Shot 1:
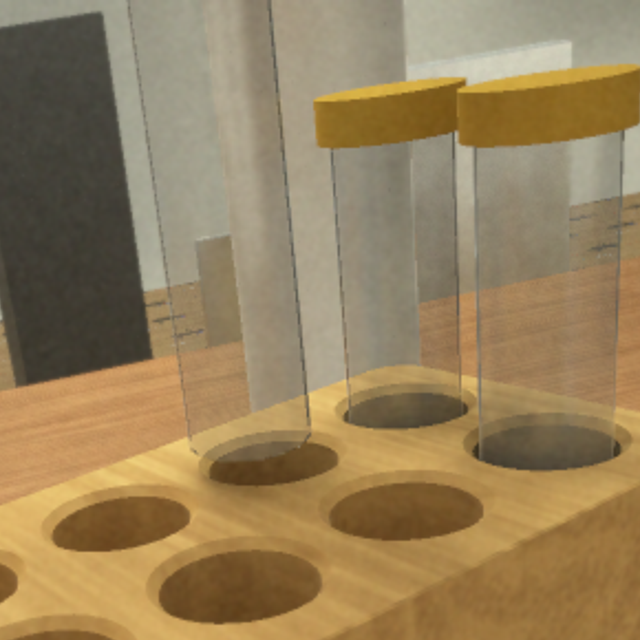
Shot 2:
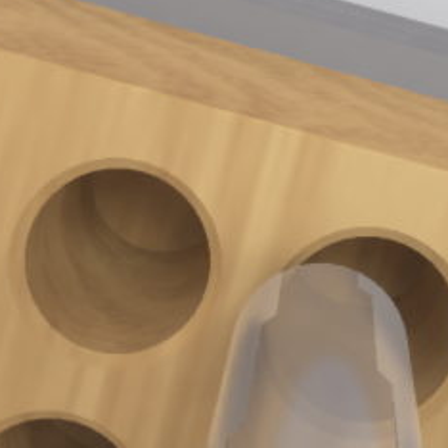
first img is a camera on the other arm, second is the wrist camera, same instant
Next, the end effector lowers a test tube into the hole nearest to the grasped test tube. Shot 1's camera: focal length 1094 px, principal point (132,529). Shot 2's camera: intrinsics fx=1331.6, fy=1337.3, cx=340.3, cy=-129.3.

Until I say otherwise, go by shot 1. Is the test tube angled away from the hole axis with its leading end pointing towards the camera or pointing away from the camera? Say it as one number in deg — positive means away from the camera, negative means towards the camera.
0

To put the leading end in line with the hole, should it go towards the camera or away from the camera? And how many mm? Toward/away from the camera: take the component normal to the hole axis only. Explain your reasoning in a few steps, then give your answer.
Shot 1: leading end at (250,441), hole at (272,456)
Shot 2: leading end at (319,349), hole at (367,333)
Let g be the gap along the axis, d the offset away from shot 1's camera, and s the offset to the right in shot 1
s ≈ -4.4 mm
In shot 1 it looks 3.6 mm out along the axis: 0.93 g + 0.36 d = 3.6
In shot 2 it looks -7.3 mm across the axis (right is positive): 0.82 d + 0.58 s = -7.3
Solving: g = 6.1 mm, d = -5.8 mm
Answer: away, 5.8 mm

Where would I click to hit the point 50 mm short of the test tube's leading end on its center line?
(222,204)

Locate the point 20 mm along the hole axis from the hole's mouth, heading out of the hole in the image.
(263,369)

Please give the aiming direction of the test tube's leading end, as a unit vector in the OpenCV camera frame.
[0.15, 0.90, 0.40]

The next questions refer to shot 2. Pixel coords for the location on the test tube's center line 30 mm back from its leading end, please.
(316,434)

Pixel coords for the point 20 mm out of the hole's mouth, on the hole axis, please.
(370,384)

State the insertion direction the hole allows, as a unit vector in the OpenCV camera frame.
[0.00, -0.01, 1.00]

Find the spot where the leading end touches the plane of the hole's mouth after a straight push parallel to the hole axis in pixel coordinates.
(320,335)

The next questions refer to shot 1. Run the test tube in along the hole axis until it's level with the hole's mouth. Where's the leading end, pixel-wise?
(253,468)
